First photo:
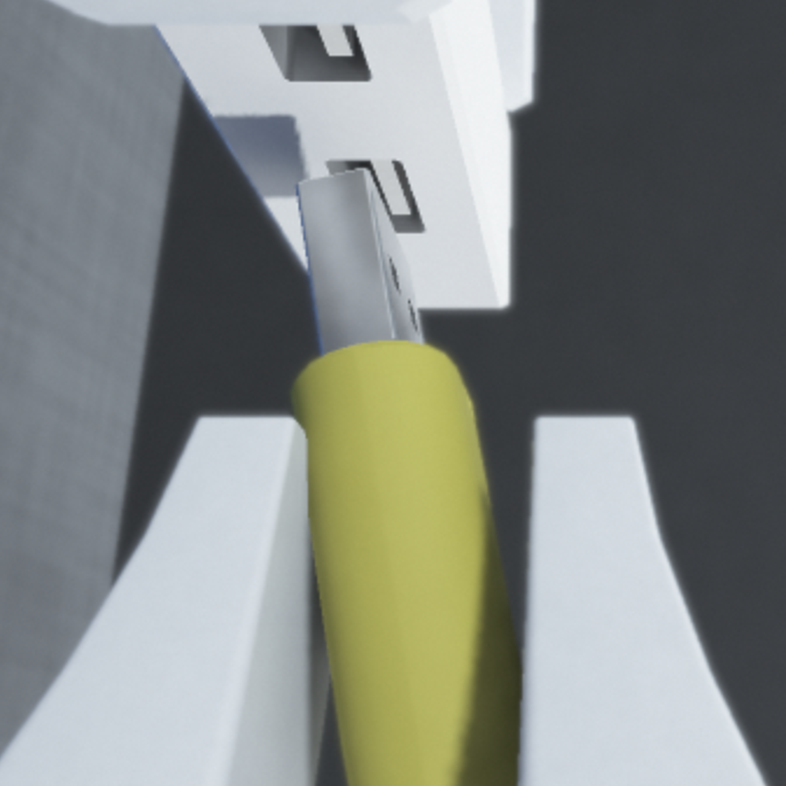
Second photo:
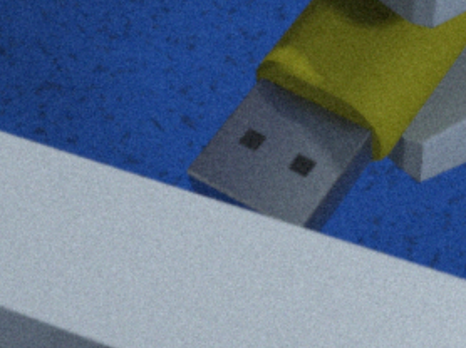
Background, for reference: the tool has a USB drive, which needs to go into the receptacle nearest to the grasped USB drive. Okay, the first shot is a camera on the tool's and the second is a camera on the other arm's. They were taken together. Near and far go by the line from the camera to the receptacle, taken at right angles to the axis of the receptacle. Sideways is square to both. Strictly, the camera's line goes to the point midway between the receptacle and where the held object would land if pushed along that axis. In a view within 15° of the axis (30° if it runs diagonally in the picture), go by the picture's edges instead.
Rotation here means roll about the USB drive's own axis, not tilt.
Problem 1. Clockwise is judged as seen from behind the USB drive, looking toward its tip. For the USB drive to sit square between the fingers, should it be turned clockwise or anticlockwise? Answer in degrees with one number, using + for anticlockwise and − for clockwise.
-4.3
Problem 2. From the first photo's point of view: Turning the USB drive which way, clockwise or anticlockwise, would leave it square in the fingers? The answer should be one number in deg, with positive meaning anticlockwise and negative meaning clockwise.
-4.3
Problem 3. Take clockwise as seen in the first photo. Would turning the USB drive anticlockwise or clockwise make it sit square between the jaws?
Clockwise
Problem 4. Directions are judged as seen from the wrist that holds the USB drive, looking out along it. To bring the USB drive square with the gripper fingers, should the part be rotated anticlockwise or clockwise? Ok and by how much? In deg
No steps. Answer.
Clockwise, 4.3°
